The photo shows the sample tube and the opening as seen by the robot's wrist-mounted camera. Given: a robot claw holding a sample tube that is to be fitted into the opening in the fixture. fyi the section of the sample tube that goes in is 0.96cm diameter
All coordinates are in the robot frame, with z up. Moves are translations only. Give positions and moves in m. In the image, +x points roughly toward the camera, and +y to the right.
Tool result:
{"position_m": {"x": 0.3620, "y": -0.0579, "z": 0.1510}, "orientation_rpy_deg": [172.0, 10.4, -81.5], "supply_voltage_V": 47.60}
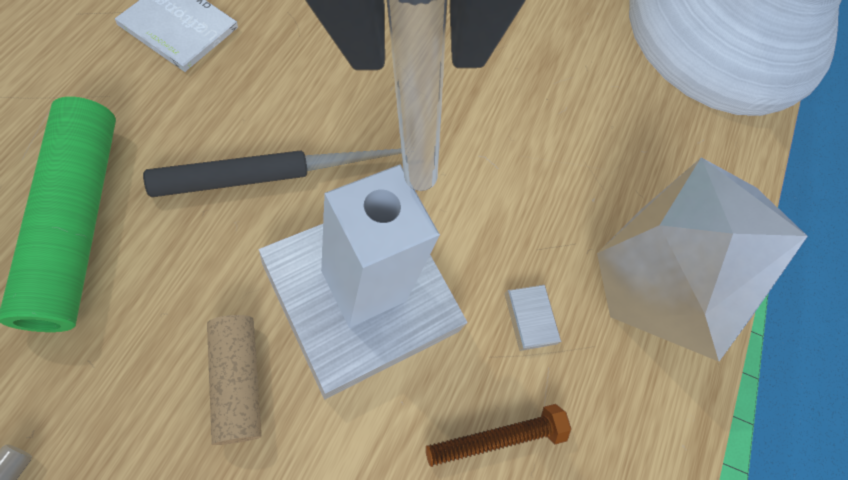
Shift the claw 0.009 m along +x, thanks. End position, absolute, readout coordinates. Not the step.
{"x": 0.3710, "y": -0.0579, "z": 0.1510}
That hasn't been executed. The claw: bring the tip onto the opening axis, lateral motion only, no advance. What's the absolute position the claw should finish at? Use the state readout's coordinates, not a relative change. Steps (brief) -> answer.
Now at {"x": 0.3620, "y": -0.0579, "z": 0.1510}
Move by {"x": 0.0096, "y": -0.0092, "z": 0.0000}
x: 0.3620 + 0.0096 = 0.3716
y: -0.0579 - 0.0092 = -0.0671
z: 0.1510 + 0.0000 = 0.1510
=> {"x": 0.3716, "y": -0.0671, "z": 0.1510}
